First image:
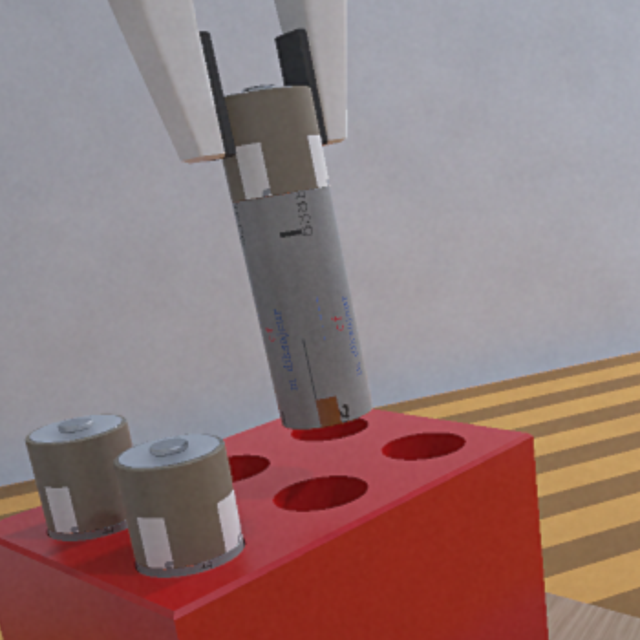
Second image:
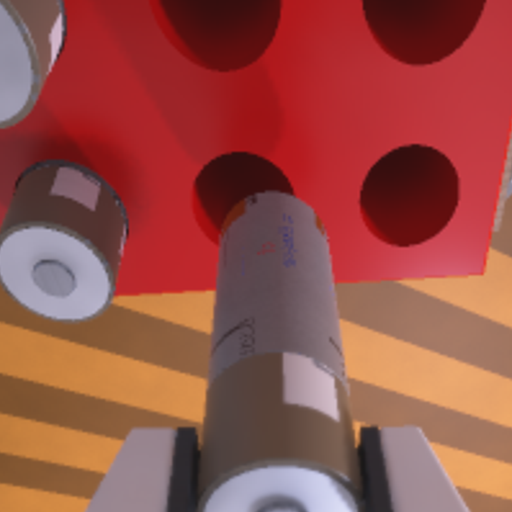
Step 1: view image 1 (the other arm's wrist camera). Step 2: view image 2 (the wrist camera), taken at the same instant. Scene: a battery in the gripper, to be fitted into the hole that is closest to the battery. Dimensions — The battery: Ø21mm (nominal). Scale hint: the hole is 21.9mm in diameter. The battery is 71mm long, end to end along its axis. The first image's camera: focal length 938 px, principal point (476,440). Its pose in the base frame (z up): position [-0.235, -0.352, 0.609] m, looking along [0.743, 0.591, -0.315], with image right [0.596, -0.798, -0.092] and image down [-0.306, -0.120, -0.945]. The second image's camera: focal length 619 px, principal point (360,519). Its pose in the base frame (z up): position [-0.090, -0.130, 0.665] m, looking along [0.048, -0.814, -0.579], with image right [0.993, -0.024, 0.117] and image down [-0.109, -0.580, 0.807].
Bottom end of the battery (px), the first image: (327,416)
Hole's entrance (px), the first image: (320,492)
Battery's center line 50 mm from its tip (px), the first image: (280,192)
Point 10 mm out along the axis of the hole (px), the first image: (314,451)
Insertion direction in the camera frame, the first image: [0.09, 0.94, 0.32]
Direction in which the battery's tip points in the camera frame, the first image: [0.16, 0.95, 0.28]
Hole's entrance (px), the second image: (244,206)
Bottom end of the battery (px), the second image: (274,246)
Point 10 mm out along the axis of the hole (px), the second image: (245,232)
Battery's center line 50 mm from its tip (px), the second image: (279,414)
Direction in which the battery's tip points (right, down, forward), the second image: [-0.10, -0.77, 0.64]
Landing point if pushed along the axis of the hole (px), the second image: (271,203)
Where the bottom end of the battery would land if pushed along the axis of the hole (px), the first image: (338,484)
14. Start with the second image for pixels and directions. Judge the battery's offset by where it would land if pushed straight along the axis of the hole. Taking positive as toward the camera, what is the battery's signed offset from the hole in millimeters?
+0.9 mm
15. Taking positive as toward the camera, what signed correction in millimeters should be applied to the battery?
-0.9 mm
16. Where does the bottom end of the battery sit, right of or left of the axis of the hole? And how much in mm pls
Right, 5.7 mm
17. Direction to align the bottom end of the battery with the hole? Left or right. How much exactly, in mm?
Left, 5.7 mm
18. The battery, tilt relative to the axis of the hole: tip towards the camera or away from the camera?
Away
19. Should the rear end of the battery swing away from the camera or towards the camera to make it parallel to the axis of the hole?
Away
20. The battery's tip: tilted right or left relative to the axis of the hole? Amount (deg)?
Right, 1°
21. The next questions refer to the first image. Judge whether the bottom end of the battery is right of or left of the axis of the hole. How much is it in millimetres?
Right, 4.2 mm
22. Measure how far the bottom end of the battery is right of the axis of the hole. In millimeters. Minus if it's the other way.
4.2
